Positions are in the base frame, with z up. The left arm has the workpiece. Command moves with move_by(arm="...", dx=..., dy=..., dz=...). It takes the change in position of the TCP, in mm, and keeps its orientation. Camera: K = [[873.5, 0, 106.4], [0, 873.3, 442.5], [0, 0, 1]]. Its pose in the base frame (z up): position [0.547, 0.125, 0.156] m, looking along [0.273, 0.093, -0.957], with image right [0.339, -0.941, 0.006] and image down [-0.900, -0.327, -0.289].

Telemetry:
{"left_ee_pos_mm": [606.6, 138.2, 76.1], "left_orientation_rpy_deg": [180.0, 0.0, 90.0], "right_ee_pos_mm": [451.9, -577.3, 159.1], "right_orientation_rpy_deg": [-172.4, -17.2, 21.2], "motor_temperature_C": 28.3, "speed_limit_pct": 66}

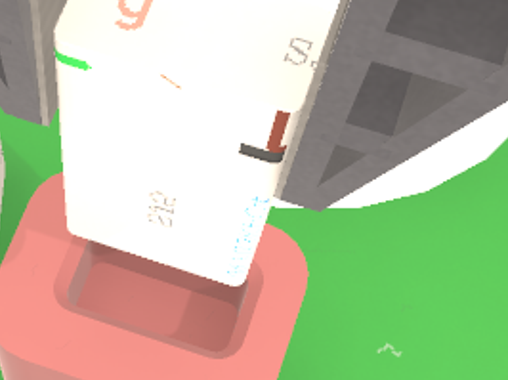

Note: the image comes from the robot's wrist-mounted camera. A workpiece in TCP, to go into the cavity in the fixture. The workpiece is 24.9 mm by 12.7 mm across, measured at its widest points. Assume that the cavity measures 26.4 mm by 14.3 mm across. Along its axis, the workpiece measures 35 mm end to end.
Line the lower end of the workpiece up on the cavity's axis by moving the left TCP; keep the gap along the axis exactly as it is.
move_by(arm="left", dx=0.0, dy=0.0, dz=0.0)
